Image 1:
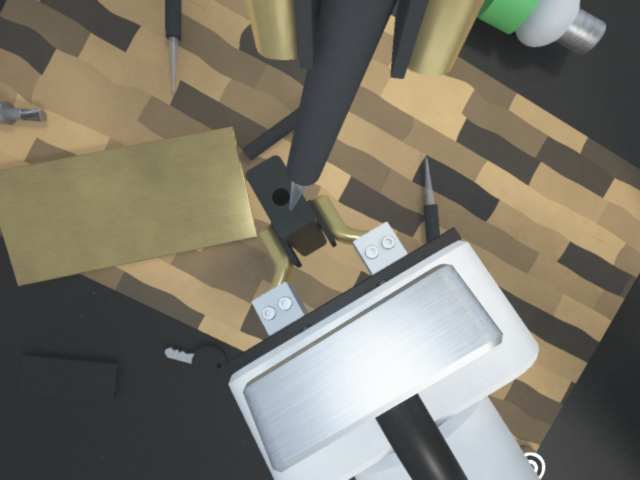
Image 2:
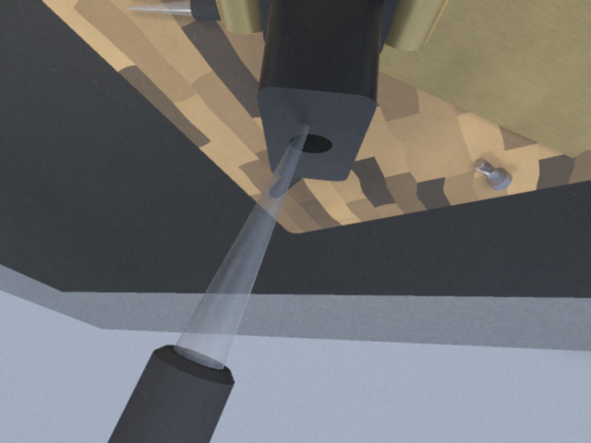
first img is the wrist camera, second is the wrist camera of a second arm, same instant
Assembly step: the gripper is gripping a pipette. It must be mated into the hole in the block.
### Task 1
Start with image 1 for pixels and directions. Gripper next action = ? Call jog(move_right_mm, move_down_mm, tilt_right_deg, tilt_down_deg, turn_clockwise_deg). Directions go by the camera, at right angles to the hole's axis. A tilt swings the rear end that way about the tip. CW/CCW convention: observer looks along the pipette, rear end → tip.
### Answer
jog(-4.3, -5.1, -16, 4, 0)
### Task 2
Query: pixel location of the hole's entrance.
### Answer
(280, 196)
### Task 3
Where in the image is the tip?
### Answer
(291, 208)
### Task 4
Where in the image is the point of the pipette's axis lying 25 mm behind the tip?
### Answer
(298, 184)
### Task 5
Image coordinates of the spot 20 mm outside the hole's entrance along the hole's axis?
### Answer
(269, 180)
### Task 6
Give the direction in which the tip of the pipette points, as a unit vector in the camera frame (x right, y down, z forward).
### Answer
[-0.20, 0.24, 0.95]
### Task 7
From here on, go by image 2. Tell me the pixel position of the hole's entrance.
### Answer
(311, 144)
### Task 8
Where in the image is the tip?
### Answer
(305, 126)
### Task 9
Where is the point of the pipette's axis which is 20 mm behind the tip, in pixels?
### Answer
(251, 242)
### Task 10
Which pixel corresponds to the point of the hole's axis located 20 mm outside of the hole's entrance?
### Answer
(299, 259)
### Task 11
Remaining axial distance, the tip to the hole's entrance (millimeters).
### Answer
0.3 mm
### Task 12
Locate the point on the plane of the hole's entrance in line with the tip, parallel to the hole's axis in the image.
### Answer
(305, 124)
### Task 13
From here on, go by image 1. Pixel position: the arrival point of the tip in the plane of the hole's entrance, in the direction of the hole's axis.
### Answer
(291, 209)
